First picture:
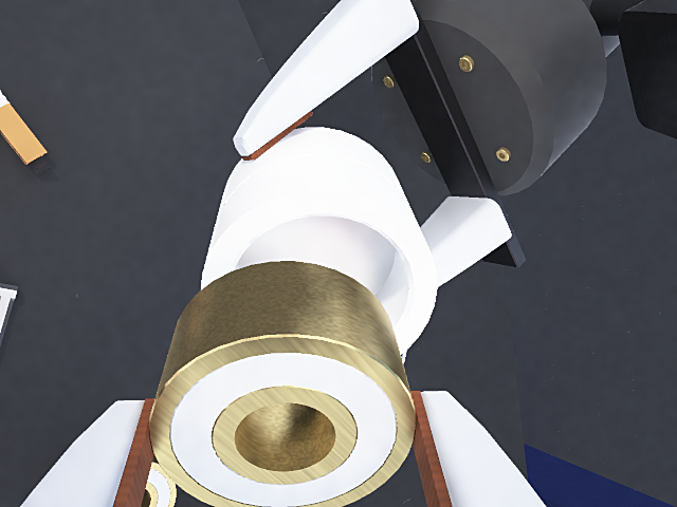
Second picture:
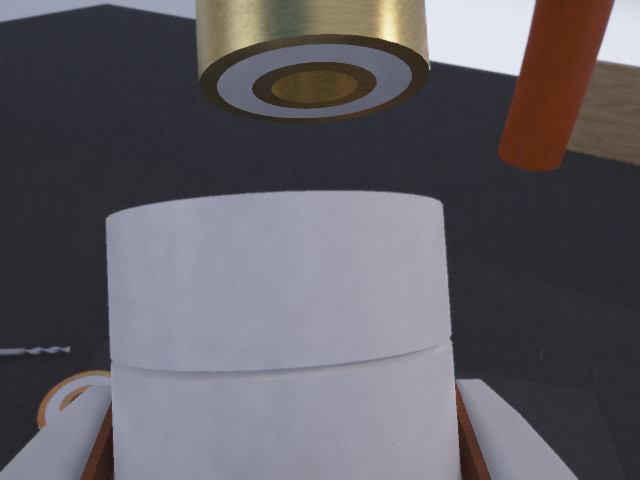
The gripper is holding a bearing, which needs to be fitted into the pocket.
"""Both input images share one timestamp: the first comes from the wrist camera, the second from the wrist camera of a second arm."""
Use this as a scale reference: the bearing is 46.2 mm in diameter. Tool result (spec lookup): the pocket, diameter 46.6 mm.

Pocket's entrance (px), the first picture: [320, 298]
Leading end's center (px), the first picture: [285, 355]
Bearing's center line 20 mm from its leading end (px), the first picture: [285, 431]
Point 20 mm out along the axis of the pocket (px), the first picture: [325, 349]
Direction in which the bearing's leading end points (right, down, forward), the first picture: [-0.07, -0.52, 0.85]
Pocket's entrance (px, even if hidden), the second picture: [278, 218]
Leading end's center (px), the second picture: [314, 88]
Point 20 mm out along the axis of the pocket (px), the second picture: [273, 115]
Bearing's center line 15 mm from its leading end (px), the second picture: [310, 16]
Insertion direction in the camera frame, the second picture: [0.05, 1.00, -0.05]
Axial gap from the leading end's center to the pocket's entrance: 26.9 mm
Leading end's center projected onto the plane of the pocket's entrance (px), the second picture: [321, 219]
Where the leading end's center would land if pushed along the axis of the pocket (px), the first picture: [286, 283]
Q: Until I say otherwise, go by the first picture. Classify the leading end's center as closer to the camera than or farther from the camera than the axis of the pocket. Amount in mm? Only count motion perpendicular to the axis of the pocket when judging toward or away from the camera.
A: Closer, 5.1 mm
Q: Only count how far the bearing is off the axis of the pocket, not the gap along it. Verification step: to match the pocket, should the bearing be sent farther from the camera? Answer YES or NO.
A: YES
